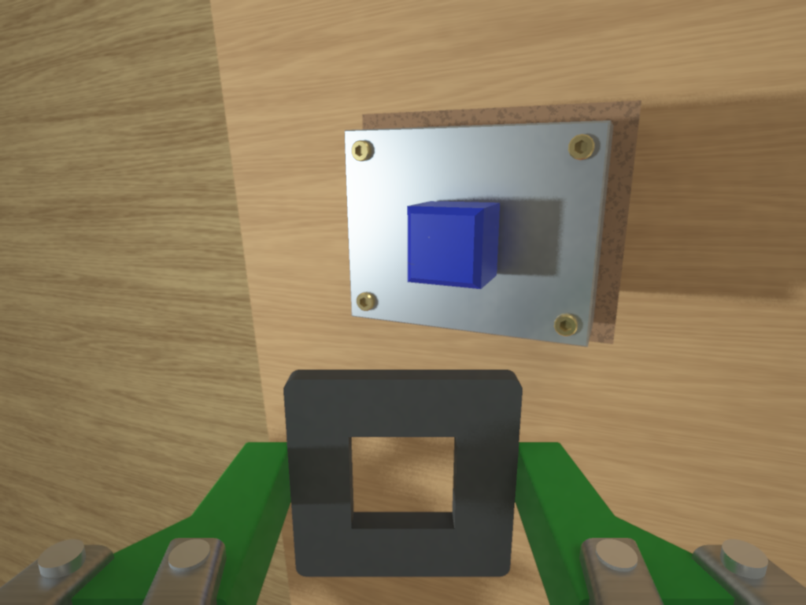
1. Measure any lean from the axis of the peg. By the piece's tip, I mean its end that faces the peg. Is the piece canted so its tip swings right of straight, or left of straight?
Left

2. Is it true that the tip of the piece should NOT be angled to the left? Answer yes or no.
yes

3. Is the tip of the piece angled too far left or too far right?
Too far left

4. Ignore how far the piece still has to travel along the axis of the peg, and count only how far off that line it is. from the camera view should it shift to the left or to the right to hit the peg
to the left

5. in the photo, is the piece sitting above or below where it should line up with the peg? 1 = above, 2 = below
2

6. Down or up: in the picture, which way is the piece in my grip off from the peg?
down

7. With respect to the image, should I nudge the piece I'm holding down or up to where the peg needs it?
up
